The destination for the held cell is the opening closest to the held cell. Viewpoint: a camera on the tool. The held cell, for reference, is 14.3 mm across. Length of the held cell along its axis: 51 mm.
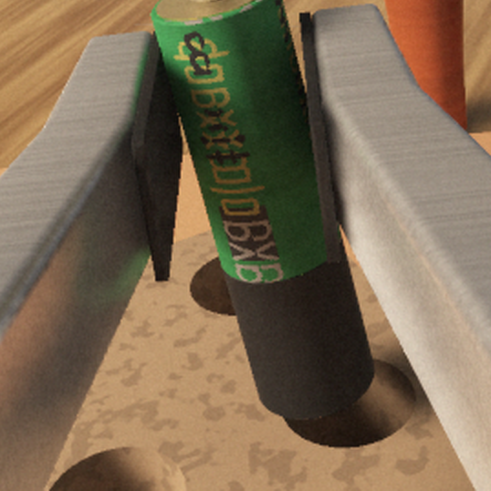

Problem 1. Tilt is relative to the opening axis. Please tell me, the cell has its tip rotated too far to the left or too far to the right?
Too far to the right.

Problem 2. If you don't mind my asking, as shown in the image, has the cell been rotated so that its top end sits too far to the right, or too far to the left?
Its top end sits 6° too far to the left.

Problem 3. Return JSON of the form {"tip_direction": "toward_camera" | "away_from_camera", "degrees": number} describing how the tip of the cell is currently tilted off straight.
{"tip_direction": "toward_camera", "degrees": 2}

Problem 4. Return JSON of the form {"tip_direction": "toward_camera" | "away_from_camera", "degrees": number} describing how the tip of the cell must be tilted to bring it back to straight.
{"tip_direction": "away_from_camera", "degrees": 2}

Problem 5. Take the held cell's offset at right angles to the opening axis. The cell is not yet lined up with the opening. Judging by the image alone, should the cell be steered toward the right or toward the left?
Toward the right

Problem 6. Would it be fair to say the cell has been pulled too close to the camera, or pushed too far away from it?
pulled
